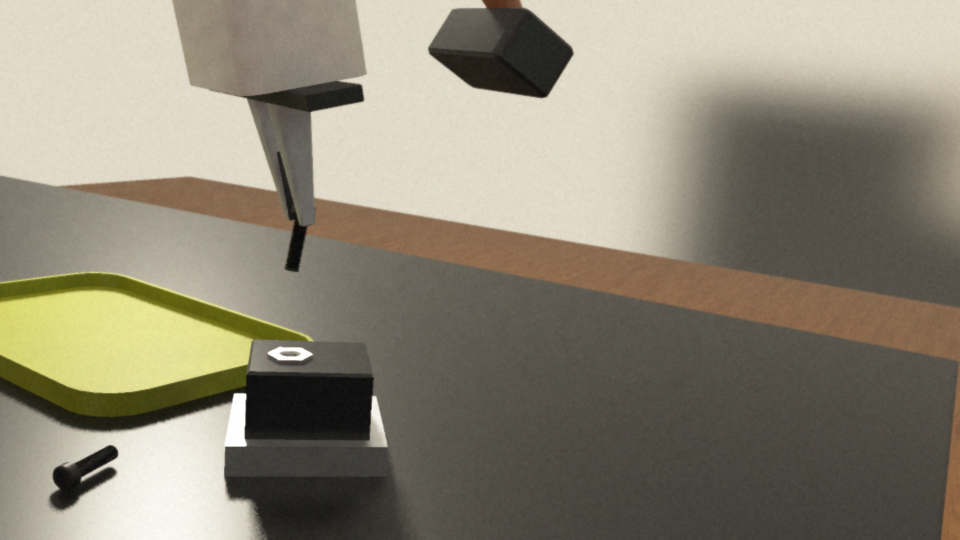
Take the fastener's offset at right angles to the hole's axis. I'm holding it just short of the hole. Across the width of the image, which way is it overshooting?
To the left.

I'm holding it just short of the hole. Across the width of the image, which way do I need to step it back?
To the right.

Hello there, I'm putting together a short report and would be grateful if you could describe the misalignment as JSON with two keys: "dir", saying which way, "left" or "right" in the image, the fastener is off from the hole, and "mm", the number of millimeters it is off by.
{"dir": "left", "mm": 1.0}

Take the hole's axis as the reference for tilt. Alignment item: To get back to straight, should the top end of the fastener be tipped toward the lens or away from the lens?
The top end should be tipped 20° toward the lens.

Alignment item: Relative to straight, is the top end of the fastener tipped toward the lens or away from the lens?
The top end is tipped 20° away from the lens.

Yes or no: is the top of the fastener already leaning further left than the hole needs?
no

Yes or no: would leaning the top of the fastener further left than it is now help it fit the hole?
yes
